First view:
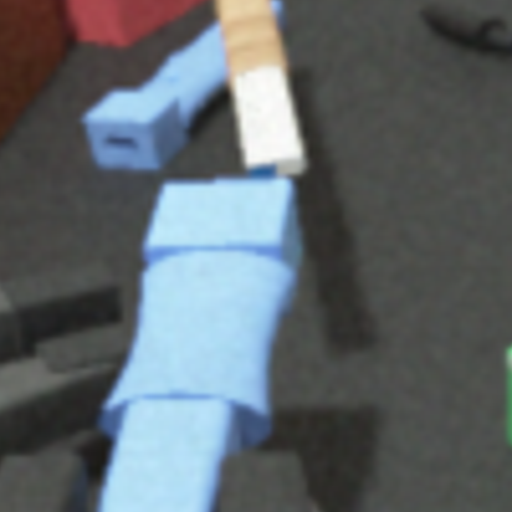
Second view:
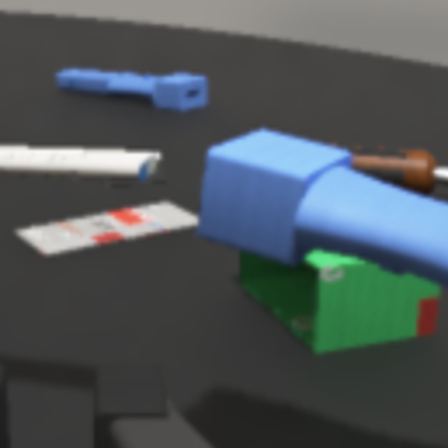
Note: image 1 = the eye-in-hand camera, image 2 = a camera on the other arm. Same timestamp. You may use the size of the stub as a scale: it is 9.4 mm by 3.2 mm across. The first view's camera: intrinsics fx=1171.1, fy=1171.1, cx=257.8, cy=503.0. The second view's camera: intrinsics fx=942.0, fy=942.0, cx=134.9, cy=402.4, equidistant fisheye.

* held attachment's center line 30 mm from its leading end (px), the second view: [416, 234]
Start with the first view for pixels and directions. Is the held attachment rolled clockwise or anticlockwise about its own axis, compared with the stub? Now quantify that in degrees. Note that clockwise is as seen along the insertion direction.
clockwise, 2°
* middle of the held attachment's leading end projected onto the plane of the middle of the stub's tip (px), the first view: [228, 173]
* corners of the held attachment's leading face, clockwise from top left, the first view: [163, 184], [291, 178], [302, 252], [180, 256]
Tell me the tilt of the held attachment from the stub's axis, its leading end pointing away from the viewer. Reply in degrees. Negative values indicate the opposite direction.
-7
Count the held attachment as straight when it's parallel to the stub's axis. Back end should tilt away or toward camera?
toward
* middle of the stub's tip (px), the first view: [276, 168]
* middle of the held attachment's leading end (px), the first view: [233, 219]
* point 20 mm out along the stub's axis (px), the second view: [266, 174]
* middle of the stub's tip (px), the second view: [147, 167]
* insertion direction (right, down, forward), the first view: [-0.08, -0.66, 0.75]
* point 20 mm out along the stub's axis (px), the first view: [287, 225]
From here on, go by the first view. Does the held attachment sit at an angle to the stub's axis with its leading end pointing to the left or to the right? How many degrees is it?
right, 13°
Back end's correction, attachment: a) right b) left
a
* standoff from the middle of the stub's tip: 16.0 mm
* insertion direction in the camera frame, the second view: [-0.95, -0.13, 0.29]
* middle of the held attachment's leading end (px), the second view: [230, 181]
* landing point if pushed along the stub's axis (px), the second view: [131, 175]
